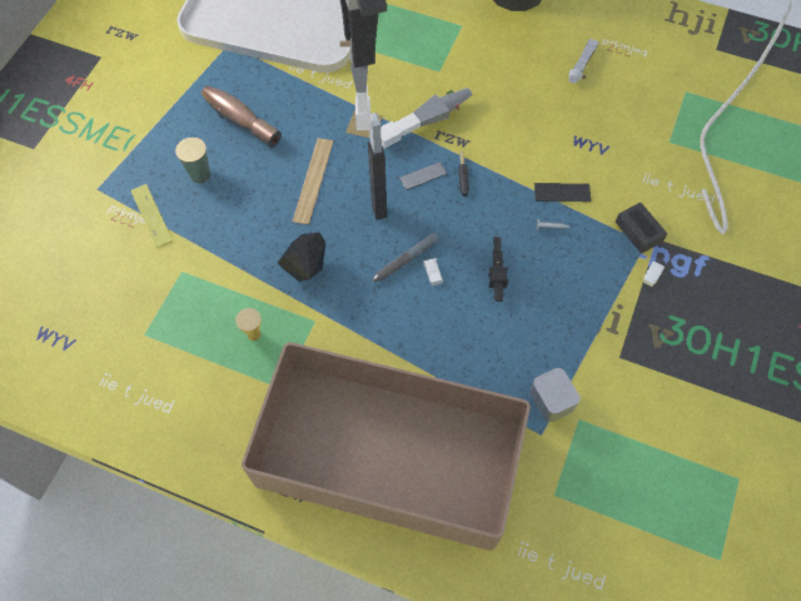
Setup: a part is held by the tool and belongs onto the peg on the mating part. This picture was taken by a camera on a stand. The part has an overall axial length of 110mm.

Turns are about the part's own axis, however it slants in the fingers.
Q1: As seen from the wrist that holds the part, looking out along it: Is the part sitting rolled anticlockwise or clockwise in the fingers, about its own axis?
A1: Clockwise
